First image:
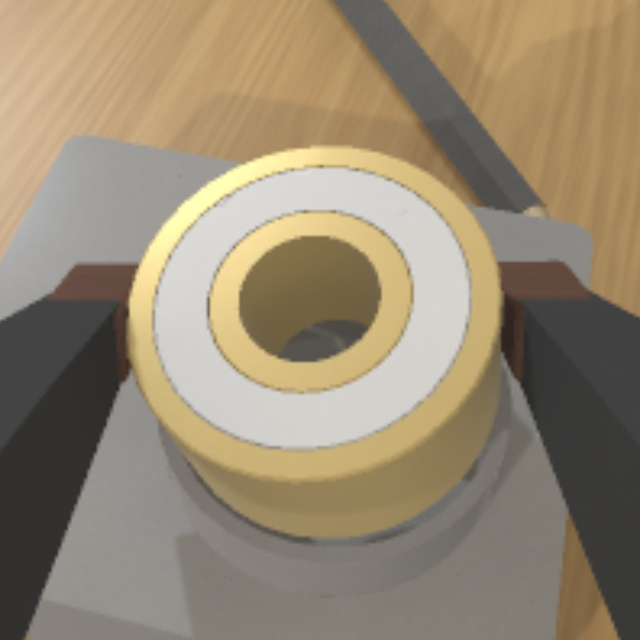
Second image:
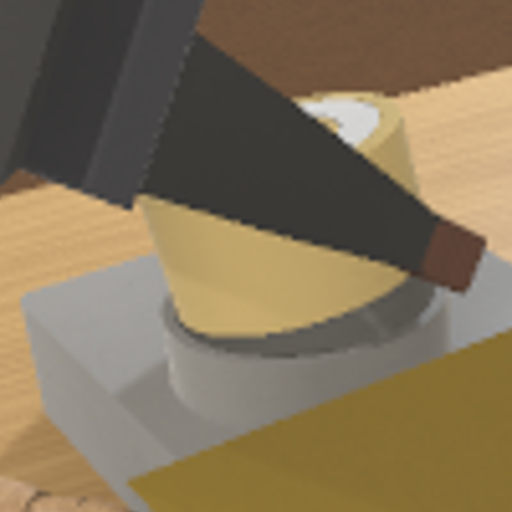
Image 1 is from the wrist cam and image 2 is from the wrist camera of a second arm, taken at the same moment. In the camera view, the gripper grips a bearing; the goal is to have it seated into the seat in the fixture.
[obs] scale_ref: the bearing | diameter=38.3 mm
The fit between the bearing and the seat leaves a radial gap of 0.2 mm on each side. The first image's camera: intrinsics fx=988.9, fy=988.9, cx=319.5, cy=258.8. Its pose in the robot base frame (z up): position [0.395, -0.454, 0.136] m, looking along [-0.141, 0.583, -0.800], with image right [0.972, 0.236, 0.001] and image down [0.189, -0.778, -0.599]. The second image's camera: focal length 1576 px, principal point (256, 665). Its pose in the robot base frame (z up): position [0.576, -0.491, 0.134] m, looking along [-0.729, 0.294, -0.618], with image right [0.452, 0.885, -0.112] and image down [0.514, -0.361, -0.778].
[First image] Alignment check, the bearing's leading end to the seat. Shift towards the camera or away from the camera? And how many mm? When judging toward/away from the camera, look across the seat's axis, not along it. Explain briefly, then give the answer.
The first image: lower end at (334, 374), seat at (333, 389)
The second image: lower end at (302, 272), seat at (304, 294)
Let g be the gap along the axis, d the offset away from the first image's camera, and s the offset to the right in the first image
s ≈ 0.0 mm
In the first image it looks 1.7 mm out along the axis: 0.49 g + 0.87 d = 1.7
In the second image it looks 3.1 mm out along the axis: 0.9 g + 0.26 d - 0.34 s = 3.1
Solving: g = 3.4 mm, d = 0.0 mm
Final answer: 0.0 mm

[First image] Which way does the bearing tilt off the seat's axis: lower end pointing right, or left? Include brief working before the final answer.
Lower end at (334, 374)
10 mm back along its center line: (321, 336)
If it were straight, that would be at (335, 328)
The difference has a component of 13.2 px left
At about 9.23 px/mm, that's 13.2 / 9.23 = 1.4 mm
Its back end leans asin(1.4 / 10) = 8° that way, so its lower end points right
Final answer: Right

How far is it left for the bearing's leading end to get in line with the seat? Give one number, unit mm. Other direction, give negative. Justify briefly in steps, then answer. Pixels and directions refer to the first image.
Lower end at (334, 374), seat at (333, 389)
Gap along the axis ≈ 3.4 mm
Pushed straight in, it lands at (333, 389)
Its miss has a component of 0.0 px right
Scale that way ≈ 8.37 px/mm
Offset = 0.0 / 8.37 = 0.0 mm
Final answer: 0.0

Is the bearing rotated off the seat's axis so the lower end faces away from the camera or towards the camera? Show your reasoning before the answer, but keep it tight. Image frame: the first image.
Lower end at (334, 374)
10 mm back along its center line: (321, 336)
If it were straight, that would be at (335, 328)
The difference has a component of 7.9 px towards the camera
At about 7.79 px/mm, that's 7.9 / 7.79 = 1.0 mm
Its back end leans asin(1.0 / 10) = 6° that way, so its lower end points away from the camera
Final answer: Away

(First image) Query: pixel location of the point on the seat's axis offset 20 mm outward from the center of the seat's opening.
(336, 293)

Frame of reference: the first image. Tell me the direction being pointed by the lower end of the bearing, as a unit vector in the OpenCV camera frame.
[0.15, 0.51, 0.85]

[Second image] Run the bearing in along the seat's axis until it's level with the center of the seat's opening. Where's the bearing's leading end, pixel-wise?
(304, 294)
